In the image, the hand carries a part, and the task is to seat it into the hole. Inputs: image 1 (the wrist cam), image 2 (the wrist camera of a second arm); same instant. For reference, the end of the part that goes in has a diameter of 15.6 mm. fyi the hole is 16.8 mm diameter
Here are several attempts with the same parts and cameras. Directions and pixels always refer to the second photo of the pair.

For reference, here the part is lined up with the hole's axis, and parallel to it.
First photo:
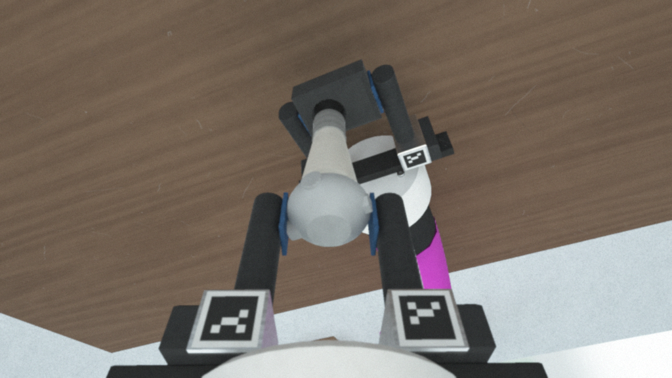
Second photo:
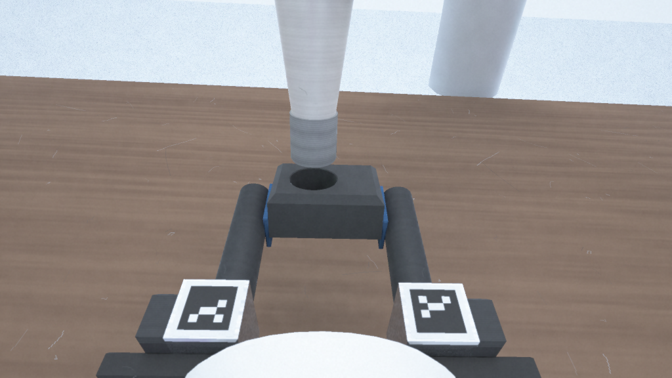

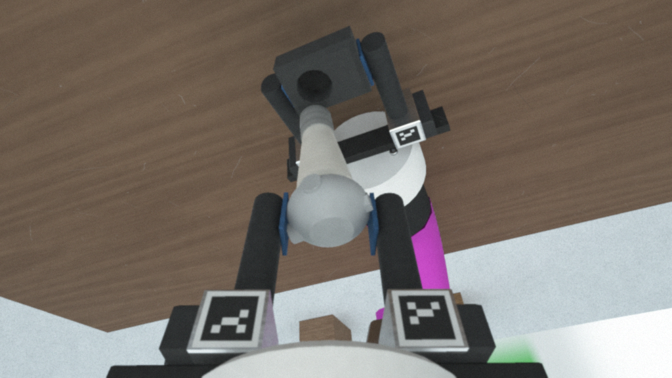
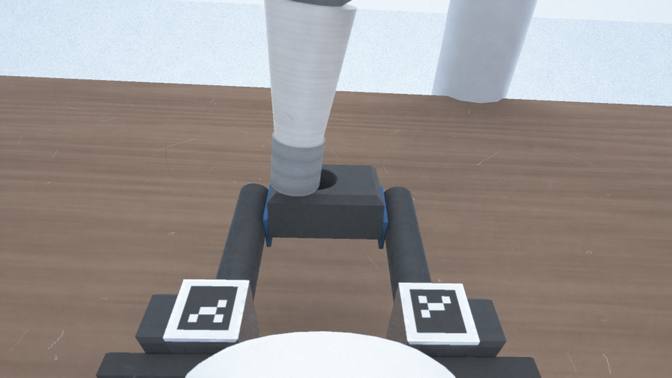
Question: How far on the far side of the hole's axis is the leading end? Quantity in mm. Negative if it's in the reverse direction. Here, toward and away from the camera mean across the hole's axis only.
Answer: -12.6
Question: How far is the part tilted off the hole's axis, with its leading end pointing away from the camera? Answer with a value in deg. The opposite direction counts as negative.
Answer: 2
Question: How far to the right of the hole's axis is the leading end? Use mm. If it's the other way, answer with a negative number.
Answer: -6.3
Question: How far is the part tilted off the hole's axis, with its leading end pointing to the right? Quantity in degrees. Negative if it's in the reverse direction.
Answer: -6
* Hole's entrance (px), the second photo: x=313, y=178

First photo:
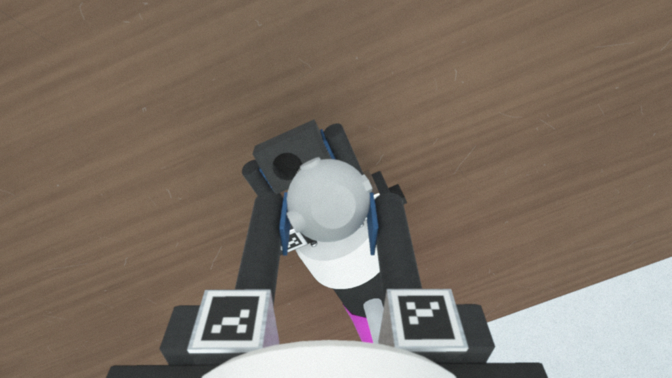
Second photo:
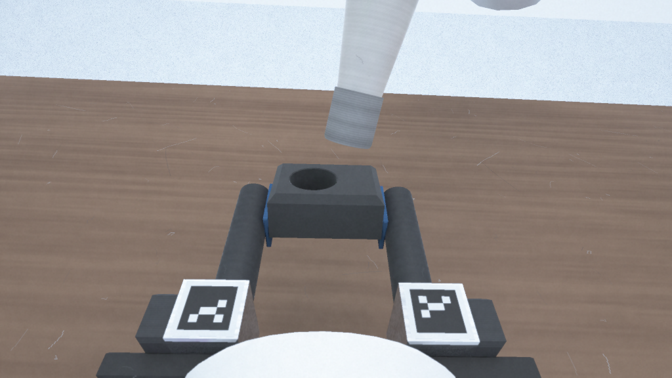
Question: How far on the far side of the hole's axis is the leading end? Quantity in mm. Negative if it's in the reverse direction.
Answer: -5.0
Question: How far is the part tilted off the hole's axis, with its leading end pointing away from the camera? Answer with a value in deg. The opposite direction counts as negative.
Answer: -14
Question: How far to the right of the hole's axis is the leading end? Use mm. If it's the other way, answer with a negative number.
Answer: 11.1
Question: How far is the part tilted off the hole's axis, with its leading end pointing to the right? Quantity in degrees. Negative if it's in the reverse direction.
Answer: -11
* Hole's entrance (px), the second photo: x=313, y=178

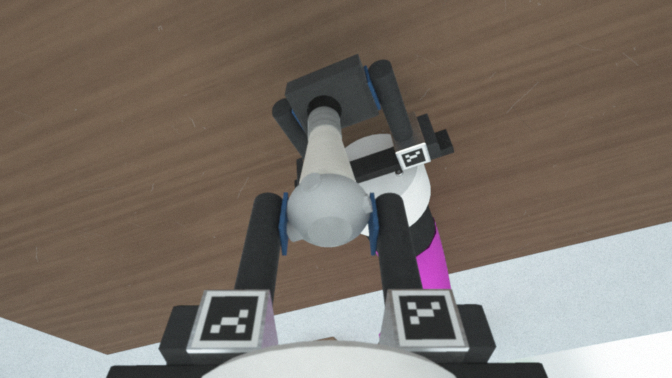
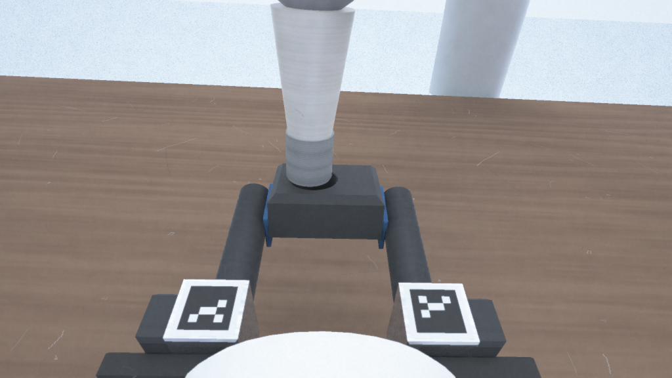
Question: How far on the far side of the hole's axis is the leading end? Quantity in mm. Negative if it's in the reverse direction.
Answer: -2.9
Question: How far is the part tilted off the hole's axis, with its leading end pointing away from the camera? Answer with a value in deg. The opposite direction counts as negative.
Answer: 2
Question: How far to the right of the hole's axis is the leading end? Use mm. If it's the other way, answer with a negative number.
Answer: -1.6
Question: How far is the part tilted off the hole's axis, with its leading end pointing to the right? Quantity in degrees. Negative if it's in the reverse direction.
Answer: -1
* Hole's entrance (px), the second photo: x=313, y=178
